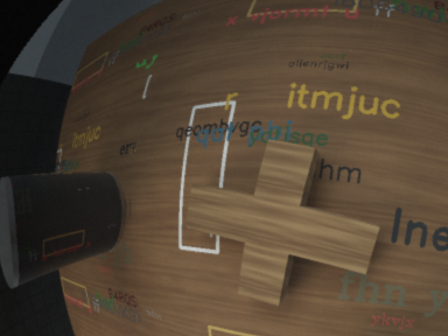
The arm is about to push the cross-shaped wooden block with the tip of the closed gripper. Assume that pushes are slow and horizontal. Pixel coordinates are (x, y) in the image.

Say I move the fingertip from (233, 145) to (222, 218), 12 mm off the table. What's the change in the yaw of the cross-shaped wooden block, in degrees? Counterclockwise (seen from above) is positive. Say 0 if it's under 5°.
23
